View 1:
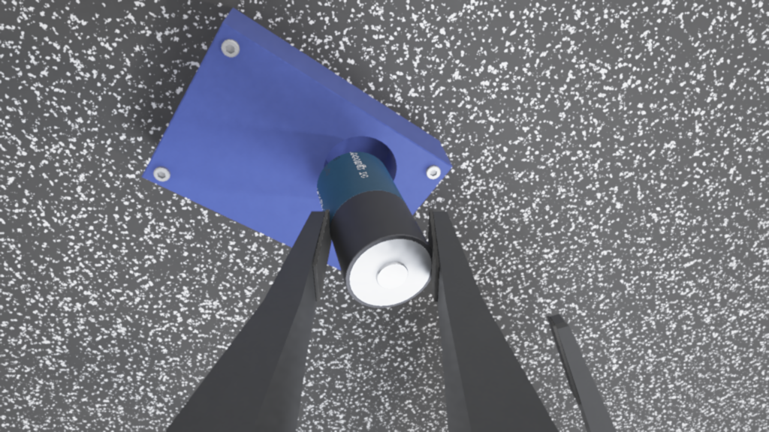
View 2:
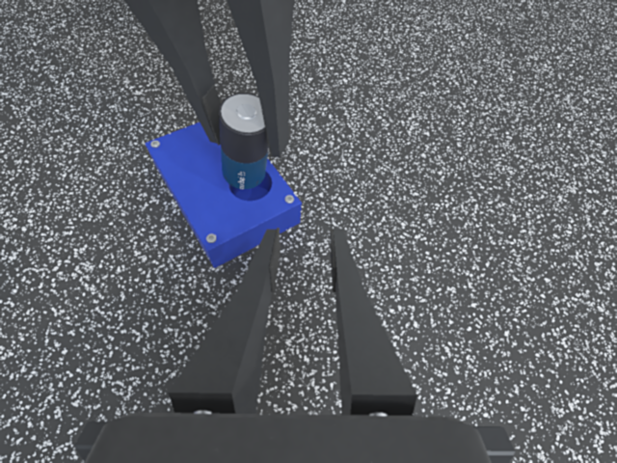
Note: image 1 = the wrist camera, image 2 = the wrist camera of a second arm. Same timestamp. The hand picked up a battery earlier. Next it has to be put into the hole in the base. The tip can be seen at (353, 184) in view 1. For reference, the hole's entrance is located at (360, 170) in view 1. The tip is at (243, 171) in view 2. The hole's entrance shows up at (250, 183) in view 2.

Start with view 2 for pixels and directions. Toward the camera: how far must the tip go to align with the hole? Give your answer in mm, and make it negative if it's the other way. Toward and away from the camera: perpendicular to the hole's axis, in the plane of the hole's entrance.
1.7

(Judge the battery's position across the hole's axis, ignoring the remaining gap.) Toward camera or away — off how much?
1.7 mm away from the camera.

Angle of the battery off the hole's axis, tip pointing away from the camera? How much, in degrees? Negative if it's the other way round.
6

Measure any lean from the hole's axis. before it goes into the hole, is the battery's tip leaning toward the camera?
no
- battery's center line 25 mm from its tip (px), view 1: (369, 223)
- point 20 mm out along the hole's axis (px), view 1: (365, 196)
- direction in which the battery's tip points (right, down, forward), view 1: [-0.26, -0.54, 0.80]
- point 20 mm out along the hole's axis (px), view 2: (247, 162)
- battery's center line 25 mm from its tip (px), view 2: (244, 145)
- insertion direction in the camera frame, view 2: [-0.06, 0.49, 0.87]
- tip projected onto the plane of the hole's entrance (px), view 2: (245, 181)
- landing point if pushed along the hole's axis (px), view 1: (351, 171)

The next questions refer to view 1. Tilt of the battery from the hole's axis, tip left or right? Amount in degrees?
8° left

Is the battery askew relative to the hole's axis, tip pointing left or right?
left
